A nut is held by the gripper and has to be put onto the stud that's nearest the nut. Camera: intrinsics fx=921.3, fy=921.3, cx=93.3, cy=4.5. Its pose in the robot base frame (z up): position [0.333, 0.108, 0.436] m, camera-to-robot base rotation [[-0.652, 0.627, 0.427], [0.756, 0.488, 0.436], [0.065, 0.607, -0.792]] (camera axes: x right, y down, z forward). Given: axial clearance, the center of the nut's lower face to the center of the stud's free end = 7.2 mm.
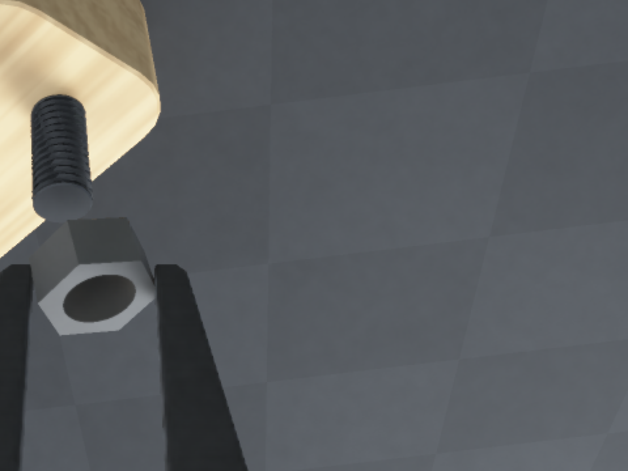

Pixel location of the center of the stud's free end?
(62, 204)
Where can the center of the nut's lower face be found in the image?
(87, 252)
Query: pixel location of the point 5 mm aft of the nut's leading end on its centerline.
(96, 286)
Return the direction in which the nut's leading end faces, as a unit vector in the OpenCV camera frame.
[-0.22, -0.58, 0.78]
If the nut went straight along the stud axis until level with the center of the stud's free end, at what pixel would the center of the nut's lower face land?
(83, 207)
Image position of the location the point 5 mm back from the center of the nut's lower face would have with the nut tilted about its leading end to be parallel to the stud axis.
(89, 287)
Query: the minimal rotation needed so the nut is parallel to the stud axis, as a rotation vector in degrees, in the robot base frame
[6, 7, 0]
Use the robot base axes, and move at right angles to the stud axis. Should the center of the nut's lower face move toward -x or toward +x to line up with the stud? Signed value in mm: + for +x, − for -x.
1
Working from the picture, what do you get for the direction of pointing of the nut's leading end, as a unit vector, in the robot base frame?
[0.12, -0.11, -0.99]
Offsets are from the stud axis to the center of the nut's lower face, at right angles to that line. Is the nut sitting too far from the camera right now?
Yes
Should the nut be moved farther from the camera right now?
No
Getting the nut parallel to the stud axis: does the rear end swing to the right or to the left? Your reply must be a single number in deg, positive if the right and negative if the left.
-9
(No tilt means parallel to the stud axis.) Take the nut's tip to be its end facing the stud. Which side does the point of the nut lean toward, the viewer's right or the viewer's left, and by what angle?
The viewer's left, 9°
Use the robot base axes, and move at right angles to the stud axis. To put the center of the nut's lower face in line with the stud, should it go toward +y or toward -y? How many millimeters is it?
-y, 3 mm
